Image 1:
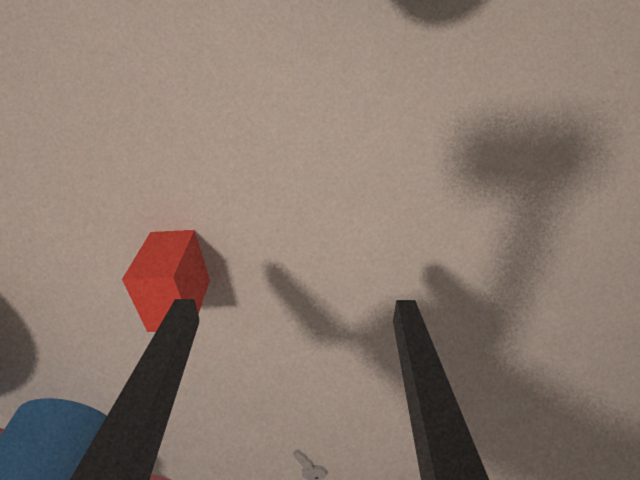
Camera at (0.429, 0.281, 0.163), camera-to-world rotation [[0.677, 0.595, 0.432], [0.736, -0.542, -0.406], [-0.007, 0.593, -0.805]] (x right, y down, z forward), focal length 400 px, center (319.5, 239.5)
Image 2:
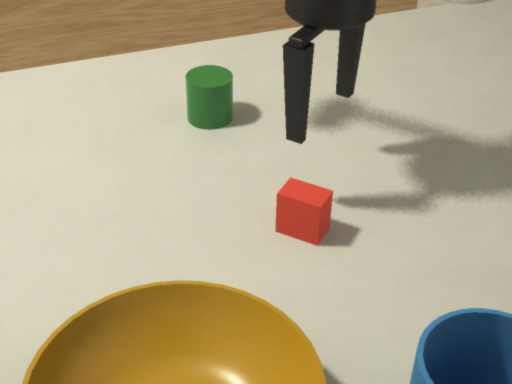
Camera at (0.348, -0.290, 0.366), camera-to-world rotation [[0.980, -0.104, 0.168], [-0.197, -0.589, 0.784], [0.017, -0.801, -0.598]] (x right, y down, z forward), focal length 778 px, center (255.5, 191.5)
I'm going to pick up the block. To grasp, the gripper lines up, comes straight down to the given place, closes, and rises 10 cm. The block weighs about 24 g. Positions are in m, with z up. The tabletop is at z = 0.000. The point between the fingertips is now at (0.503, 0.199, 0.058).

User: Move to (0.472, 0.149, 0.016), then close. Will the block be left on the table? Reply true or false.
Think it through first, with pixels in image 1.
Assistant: Open fingertips: (103, 261) and (258, 262)
Their height above the table: 0.016 m
Way in: clear.
The fingers overlap it by 0.019 m from their tips.
Width at the pads: 0.022 m
Once gripped, the pads press on it head-on.
Weight: about 24 g
Center of mass: (171, 279), 0.011 m horizontally from the middle of where it's gripped
The pads can hold that.
Answer: false

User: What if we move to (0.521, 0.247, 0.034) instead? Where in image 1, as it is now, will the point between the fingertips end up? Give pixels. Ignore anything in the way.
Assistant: (416, 231)

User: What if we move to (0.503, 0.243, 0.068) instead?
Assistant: (395, 267)
